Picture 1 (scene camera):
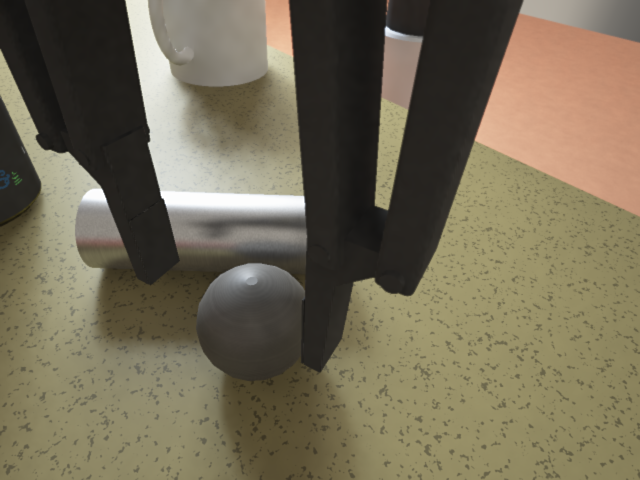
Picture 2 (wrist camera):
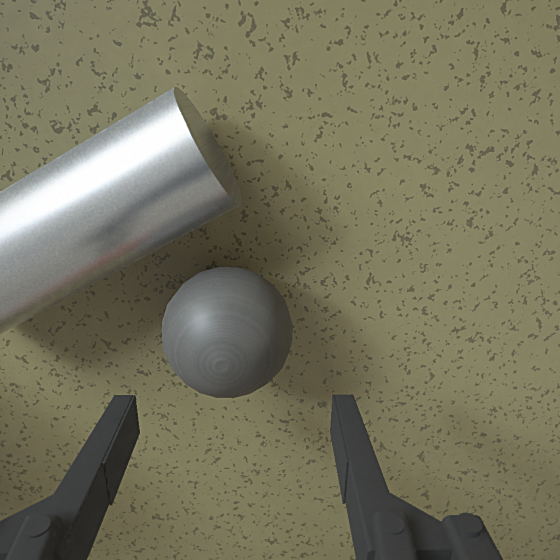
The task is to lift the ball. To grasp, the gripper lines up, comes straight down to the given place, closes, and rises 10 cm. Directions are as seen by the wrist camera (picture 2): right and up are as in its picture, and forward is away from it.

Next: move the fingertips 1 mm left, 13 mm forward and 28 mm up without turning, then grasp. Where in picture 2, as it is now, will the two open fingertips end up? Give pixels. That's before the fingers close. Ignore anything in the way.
(146, 314) and (322, 314)

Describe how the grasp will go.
It's held firmly, and lifts cleanly.

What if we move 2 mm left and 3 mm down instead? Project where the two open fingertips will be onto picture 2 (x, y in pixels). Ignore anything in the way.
(132, 423) and (325, 422)

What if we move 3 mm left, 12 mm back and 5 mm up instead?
(114, 407) and (326, 407)
